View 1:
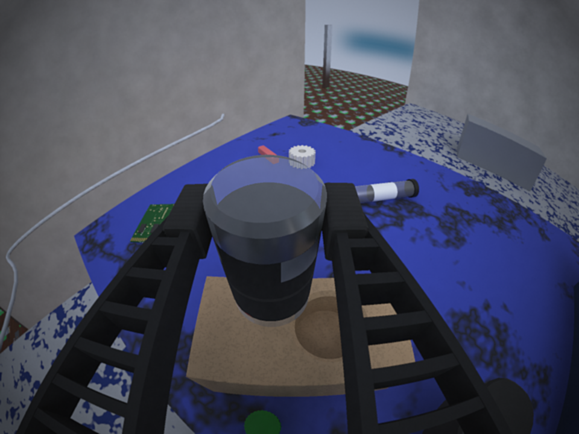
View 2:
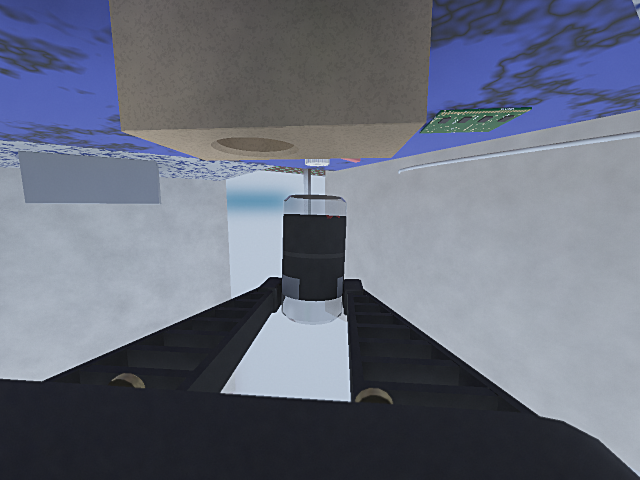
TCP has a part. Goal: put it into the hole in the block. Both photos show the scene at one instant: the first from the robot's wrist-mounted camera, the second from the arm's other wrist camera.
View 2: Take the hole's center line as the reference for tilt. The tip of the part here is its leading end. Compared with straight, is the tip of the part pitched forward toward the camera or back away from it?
The tip is pitched back away from the camera.
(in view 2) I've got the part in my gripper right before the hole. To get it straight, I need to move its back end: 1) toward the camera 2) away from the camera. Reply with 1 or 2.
2
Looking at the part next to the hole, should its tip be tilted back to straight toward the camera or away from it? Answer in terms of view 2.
Its tip should be tilted back toward the camera.
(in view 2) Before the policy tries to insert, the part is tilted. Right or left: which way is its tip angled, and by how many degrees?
Right, 2.3 degrees
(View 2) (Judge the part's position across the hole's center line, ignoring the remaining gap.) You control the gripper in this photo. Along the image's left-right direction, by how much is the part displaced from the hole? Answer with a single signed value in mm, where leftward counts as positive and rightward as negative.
-24.3 mm
